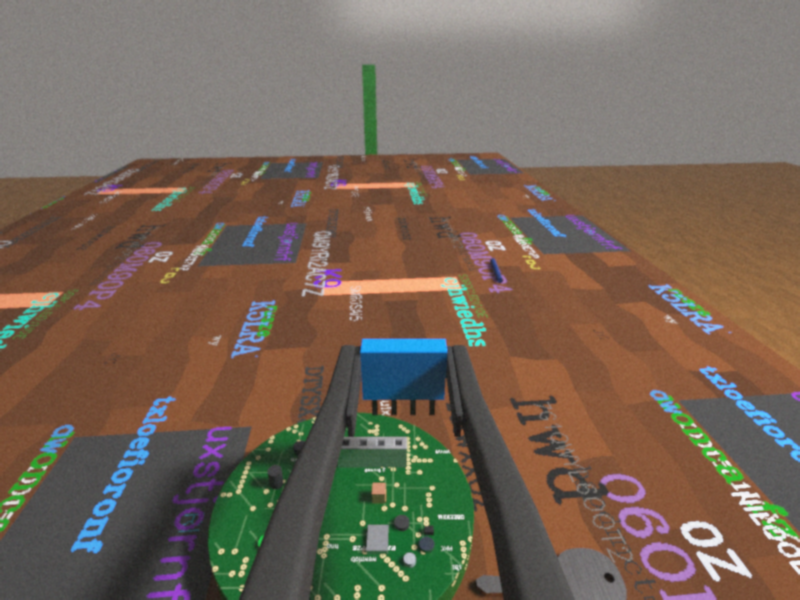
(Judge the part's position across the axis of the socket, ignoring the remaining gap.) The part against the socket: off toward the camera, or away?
toward the camera
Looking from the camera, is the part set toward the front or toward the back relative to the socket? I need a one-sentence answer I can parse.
It is set toward the front.
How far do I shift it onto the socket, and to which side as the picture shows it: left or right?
13.9 mm to the left
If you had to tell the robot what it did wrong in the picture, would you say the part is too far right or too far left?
I'd say it's too far right.
